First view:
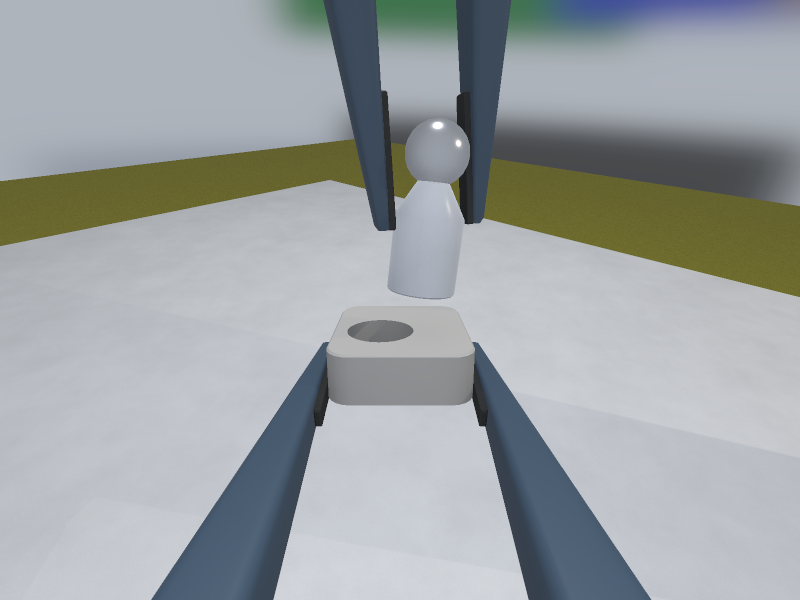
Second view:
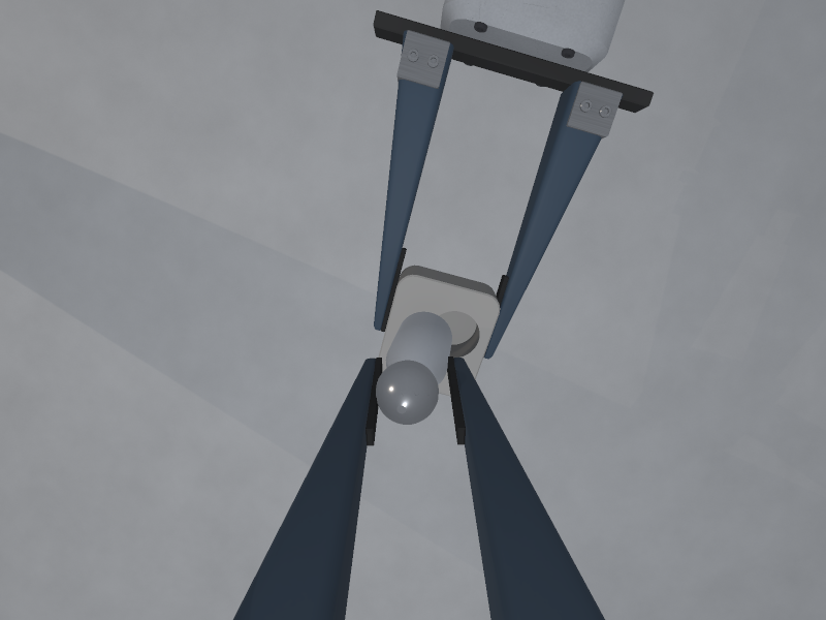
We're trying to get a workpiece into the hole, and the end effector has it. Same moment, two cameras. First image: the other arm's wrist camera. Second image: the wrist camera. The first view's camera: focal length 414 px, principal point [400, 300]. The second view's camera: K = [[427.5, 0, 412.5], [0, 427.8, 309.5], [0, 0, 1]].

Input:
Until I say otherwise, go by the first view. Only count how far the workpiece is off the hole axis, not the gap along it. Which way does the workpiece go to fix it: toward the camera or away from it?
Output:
Away from the camera, 2.0 mm.
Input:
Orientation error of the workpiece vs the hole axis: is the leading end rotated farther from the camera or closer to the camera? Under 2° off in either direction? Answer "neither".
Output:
neither
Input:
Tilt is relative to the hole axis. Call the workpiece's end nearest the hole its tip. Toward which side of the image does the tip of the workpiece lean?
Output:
Left
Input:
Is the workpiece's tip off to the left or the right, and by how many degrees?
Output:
The left, 6°
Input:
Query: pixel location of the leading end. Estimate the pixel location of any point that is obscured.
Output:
[420, 291]
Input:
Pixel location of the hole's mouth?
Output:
[380, 330]
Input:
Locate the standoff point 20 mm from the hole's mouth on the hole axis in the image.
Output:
[379, 272]
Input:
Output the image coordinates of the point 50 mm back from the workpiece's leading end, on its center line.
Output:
[440, 127]
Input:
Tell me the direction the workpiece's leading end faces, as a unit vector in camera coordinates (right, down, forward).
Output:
[-0.11, 0.97, 0.24]
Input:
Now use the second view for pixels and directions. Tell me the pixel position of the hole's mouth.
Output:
[453, 335]
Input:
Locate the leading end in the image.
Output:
[425, 336]
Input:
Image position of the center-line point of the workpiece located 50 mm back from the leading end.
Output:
[402, 405]
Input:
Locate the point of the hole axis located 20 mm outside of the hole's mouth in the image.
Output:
[456, 355]
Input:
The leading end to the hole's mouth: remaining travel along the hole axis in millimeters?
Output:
14.2 mm
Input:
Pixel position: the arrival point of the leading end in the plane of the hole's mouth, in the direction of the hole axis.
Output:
[425, 323]
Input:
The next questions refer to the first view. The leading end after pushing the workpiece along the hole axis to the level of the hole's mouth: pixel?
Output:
[419, 332]
